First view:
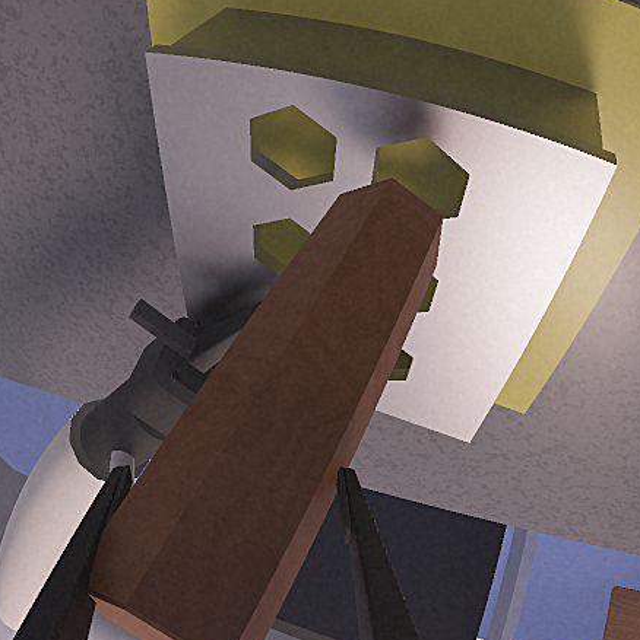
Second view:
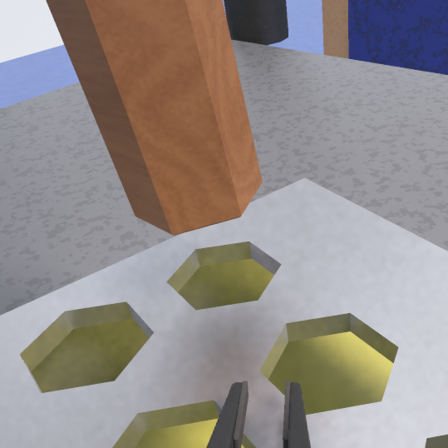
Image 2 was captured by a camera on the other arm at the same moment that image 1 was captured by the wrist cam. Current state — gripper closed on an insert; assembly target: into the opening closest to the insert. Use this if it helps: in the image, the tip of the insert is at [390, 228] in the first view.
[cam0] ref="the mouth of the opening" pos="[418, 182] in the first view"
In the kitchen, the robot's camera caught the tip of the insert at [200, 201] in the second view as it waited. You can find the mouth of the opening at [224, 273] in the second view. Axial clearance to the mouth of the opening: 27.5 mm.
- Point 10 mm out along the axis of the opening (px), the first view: [411, 198]
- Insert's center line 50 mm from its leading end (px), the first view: [329, 335]
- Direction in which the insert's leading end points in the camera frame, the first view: [0.43, -0.71, 0.56]
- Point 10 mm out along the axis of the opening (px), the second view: [219, 247]
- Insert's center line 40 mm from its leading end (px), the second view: [153, 49]
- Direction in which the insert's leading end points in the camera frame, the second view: [0.15, 0.76, 0.63]
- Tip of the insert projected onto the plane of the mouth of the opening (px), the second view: [217, 277]
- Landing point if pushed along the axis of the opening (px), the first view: [410, 181]
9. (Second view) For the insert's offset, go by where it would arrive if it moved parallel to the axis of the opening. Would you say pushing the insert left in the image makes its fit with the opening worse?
Yes
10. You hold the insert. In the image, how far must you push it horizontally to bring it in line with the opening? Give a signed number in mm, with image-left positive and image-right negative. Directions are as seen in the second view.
-2.4 mm
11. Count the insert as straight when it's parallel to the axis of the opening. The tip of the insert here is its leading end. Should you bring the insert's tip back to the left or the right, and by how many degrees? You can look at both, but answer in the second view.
The left, 4°
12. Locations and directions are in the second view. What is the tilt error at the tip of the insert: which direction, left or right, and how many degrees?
Right, 4°
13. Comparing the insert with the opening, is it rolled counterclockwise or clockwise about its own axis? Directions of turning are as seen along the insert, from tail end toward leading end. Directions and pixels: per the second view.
Counterclockwise
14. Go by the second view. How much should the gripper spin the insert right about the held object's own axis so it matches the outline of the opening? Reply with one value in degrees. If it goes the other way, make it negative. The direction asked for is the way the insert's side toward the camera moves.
-7
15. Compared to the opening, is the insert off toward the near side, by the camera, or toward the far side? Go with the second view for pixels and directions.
Toward the near side, 1.6 mm.
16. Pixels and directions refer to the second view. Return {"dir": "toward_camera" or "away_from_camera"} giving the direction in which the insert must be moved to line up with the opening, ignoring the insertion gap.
{"dir": "away_from_camera"}
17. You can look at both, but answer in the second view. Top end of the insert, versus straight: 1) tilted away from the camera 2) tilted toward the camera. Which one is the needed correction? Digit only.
2
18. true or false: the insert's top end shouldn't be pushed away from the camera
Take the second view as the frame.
true
